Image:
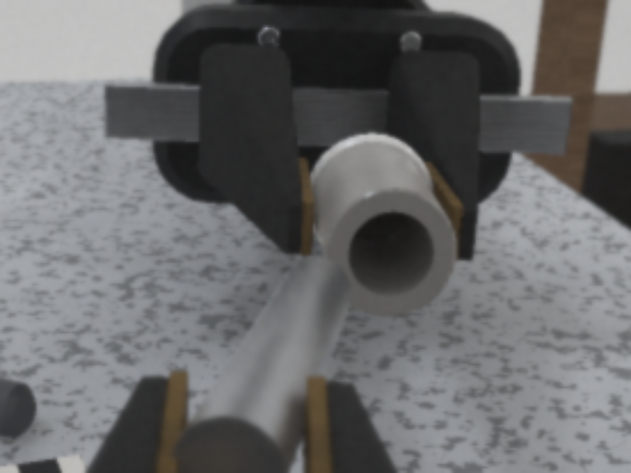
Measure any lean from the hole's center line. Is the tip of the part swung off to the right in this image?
Yes.
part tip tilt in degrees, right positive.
7
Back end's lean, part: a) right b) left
b
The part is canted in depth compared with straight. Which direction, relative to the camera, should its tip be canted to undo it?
Toward the camera
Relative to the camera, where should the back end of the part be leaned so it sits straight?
Away from the camera
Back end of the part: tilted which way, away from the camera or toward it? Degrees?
Toward the camera, 6°
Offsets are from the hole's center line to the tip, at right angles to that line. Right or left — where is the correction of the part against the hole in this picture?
Right
